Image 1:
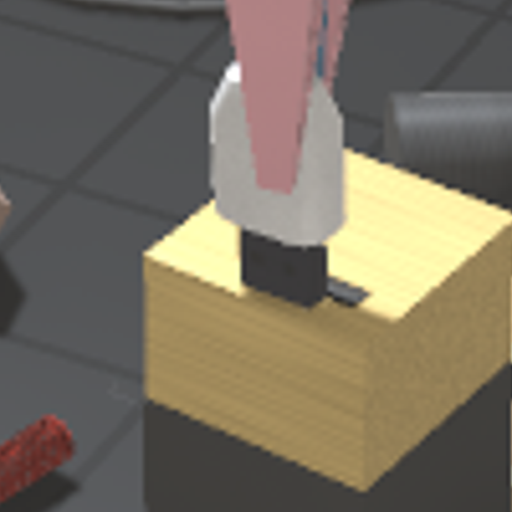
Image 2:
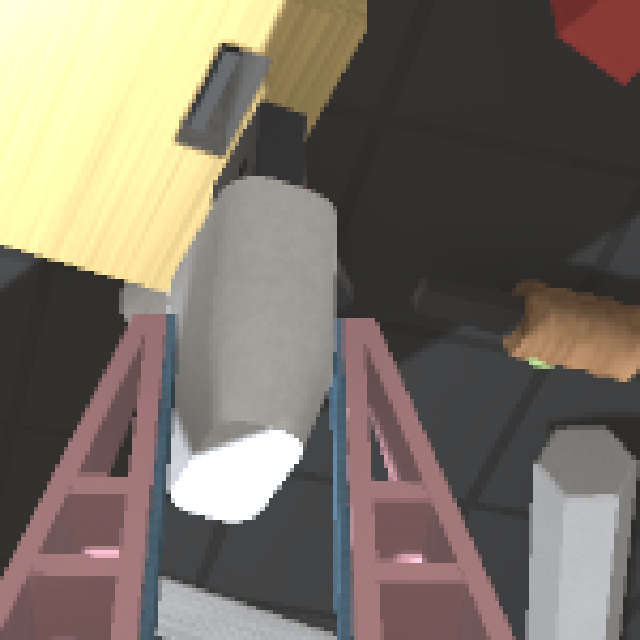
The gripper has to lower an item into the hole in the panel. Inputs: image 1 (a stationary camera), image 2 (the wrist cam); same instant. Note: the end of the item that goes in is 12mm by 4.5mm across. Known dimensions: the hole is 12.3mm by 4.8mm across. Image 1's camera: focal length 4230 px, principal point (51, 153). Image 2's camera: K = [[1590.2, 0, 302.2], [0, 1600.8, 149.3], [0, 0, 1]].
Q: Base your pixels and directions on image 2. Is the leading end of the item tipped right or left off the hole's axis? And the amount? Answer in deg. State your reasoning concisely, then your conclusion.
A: Leading end at (259, 150)
30 mm back along its center line: (239, 424)
If it were straight, that would be at (246, 412)
The difference has a component of 6.1 px left
At about 13.09 px/mm, that's 6.1 / 13.09 = 0.5 mm
Its back end leans asin(0.5 / 30) = 1° that way, so its leading end points right
So: Right, 1 deg
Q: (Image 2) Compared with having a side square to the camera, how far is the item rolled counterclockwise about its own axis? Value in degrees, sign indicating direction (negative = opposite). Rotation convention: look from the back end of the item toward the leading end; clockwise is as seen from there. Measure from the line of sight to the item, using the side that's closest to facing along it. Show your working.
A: Across its leading end, its midline runs from (236, 142) to (282, 157)
Square to the camera, that would run from (234, 148) to (284, 151)
So it's rolled about 19° clockwise
So: -19
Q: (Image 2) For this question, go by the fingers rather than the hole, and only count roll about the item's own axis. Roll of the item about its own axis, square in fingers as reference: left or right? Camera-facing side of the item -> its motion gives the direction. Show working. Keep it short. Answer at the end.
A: Across its leading end, its midline runs from (236, 142) to (282, 157)
Square in the fingers, that would run from (234, 148) to (284, 151)
So it's rolled about 21° right
So: Right
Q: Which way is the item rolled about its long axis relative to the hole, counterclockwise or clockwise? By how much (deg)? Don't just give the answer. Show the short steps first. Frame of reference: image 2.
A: Across its leading end, its midline runs from (236, 142) to (282, 157)
Matched to the hole, that would run from (235, 142) to (282, 157)
So it's rolled about 0°
So: 0 deg
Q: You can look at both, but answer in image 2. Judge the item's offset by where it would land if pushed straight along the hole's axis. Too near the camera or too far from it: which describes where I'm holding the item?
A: Too far from it.
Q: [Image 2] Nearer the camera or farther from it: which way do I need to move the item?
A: Nearer the camera.
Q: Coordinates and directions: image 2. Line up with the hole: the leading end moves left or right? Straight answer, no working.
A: Left
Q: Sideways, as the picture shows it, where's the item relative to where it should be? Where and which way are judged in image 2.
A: Too far right
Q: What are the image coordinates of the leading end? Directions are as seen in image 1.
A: (284, 290)
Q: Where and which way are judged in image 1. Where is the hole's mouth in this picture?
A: (325, 286)
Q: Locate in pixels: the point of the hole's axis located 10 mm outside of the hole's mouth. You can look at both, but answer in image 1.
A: (326, 226)
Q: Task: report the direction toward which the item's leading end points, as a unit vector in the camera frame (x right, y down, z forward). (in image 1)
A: [0.07, 0.85, 0.53]
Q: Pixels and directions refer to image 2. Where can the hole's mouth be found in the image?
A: (222, 101)
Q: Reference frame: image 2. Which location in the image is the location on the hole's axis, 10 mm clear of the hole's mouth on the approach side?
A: (216, 178)
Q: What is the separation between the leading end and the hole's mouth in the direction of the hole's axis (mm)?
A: 0.6 mm
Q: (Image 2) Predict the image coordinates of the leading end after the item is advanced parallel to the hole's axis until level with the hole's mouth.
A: (259, 145)
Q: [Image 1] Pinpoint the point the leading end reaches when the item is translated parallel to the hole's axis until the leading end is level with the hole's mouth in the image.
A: (284, 294)
